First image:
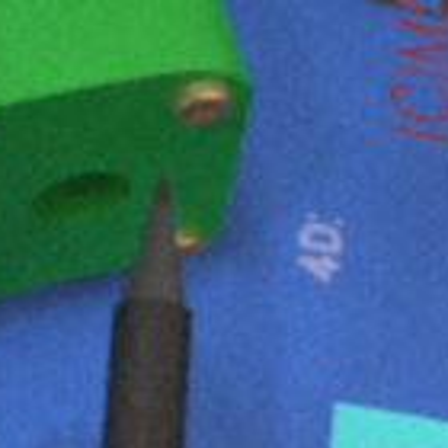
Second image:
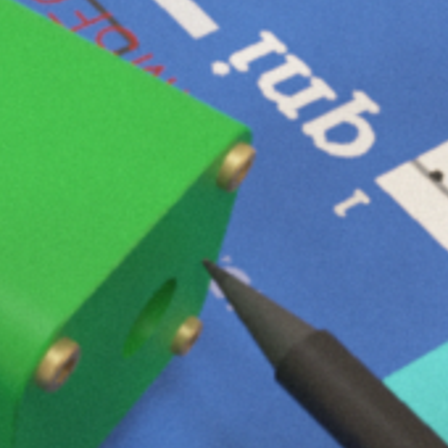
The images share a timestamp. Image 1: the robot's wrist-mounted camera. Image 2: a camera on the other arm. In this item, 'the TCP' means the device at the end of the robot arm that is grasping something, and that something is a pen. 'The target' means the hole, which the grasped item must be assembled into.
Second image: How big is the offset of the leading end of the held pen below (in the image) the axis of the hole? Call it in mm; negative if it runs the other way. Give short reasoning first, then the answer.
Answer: Leading end at (204, 260), hole at (149, 318)
Gap along the axis ≈ 1.4 mm
Pushed straight in, it lands at (194, 254)
Its miss has a component of 77.5 px up in the image
Scale that way ≈ 8.59 px/mm
Offset = 77.5 / 8.59 = 9.0 mm
Final answer: -9.0
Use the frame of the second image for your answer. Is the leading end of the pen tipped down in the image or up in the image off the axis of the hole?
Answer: up
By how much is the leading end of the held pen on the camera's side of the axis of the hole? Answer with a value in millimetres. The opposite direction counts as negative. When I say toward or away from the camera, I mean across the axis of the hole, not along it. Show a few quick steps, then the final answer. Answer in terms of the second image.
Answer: The second image: leading end at (204, 260), hole at (149, 318)
The first image: leading end at (163, 178), hole at (81, 198)
Let g be the gap along the axis, d the offset away from the second image's camera, and s the offset downward in the second image
s ≈ -9.0 mm
In the second image it looks 1.7 mm out along the axis: 0.97 g + 0.22 d + 0.01 s = 1.7
In the first image it looks 8.7 mm across the axis (right is positive): 0.51 d - 0.86 s = 8.7
Solving: g = 1.4 mm, d = 1.9 mm
Final answer: -1.9
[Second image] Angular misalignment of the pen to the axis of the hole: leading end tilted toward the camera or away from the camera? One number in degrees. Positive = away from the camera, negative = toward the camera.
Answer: 12
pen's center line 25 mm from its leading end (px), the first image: (146, 394)
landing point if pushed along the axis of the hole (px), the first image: (159, 167)
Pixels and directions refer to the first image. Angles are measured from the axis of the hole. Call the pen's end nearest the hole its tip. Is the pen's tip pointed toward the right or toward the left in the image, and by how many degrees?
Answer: Toward the right, 17°
